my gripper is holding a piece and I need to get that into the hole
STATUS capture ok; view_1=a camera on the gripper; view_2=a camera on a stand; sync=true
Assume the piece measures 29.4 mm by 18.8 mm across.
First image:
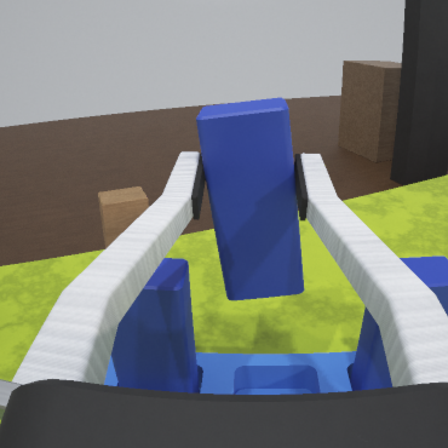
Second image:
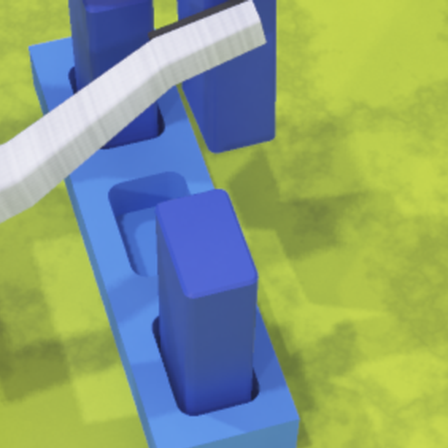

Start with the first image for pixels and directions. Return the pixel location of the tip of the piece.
(265, 284)

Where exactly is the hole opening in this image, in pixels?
(276, 385)

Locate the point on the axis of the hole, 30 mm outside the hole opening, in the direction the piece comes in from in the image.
(280, 331)

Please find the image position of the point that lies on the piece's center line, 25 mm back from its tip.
(257, 229)

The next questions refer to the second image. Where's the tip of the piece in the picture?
(228, 112)

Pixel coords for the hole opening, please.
(158, 223)

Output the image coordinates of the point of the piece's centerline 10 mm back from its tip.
(227, 84)

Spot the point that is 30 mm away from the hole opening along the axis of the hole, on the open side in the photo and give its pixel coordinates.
(156, 157)

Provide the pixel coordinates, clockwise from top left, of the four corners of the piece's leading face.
(183, 85), (243, 72), (274, 139), (212, 154)

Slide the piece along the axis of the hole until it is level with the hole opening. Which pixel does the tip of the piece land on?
(226, 192)

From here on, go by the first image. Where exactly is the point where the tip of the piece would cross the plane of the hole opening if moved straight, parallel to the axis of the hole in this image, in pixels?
(263, 349)

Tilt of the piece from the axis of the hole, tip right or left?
Right

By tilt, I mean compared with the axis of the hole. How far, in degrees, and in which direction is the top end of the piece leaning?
8° to the left

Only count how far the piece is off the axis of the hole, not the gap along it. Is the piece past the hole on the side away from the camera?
Yes

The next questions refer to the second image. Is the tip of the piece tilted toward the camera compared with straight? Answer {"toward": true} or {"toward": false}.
{"toward": true}

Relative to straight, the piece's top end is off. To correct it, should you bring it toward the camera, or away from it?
toward
